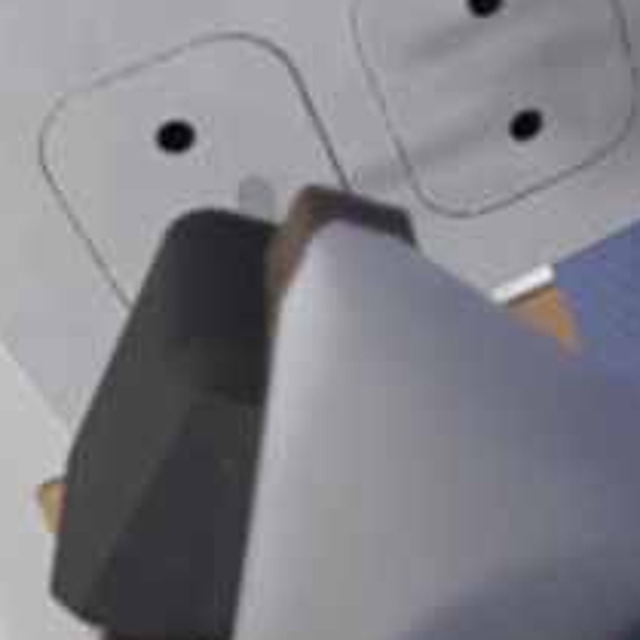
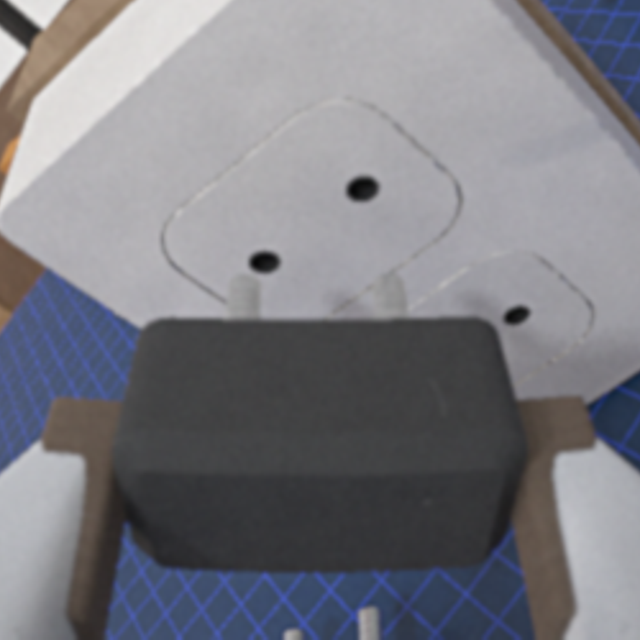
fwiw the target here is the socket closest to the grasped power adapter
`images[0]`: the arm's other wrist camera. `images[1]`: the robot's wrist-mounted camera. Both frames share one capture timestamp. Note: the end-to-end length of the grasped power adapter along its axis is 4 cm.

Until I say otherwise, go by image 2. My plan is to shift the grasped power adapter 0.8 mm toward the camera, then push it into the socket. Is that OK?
Not yet. Tilt the grasped power adapter's rear end 4° right and 6° away from the camera, pivoting on its tip. Twist it 43° counterclockwise, as seen from its rear end. Then make that move, and guide it straight in.

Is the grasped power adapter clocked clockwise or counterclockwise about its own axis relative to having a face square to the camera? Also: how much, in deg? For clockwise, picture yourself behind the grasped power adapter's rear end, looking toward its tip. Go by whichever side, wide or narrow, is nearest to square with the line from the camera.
clockwise, 1°
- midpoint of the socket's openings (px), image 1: (208, 198)
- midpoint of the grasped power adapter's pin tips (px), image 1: (224, 254)
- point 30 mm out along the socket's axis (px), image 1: (243, 364)
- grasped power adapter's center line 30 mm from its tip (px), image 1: (227, 459)
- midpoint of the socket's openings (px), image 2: (312, 227)
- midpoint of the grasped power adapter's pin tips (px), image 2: (316, 284)
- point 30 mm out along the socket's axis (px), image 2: (334, 390)
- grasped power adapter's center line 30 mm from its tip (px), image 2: (319, 455)
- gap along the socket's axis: 10.9 mm
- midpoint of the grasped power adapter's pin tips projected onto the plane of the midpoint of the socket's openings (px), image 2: (310, 231)
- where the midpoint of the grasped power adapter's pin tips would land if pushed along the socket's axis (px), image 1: (213, 201)
